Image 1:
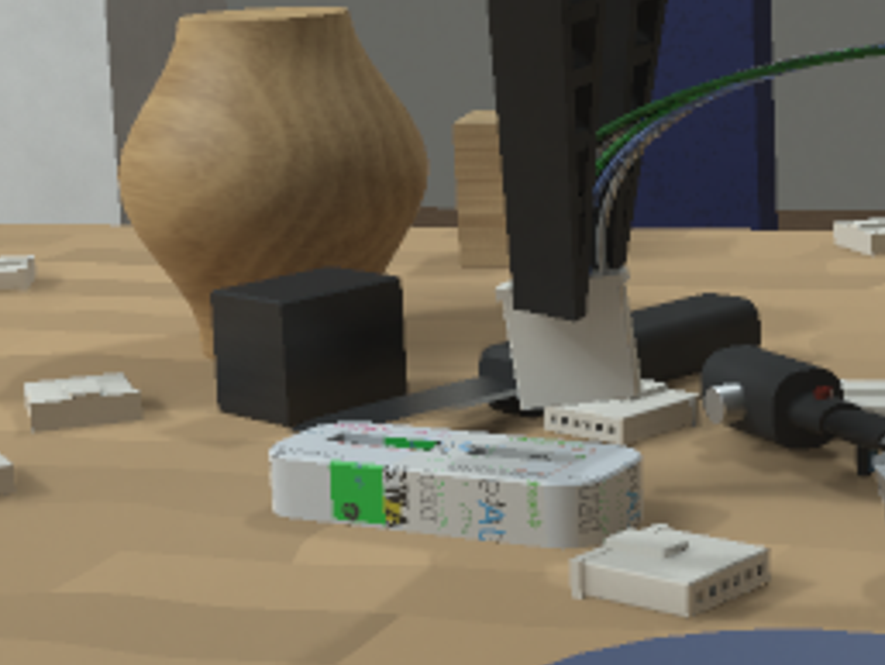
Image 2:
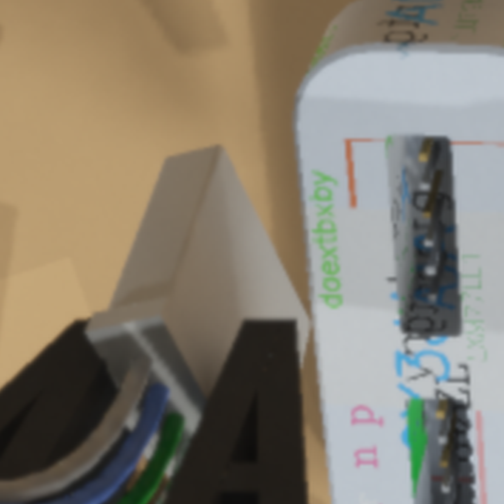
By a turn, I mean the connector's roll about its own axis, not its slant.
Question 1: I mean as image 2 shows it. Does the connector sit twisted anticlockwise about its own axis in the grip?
Yes
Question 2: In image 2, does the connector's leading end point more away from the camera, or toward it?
Away
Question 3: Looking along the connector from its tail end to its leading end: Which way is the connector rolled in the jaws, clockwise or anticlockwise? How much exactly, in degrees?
Anticlockwise, 16°
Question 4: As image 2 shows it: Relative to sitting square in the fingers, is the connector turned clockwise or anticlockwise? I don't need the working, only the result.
Anticlockwise
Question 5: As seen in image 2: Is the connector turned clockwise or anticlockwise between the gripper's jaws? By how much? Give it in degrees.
Anticlockwise, 16°
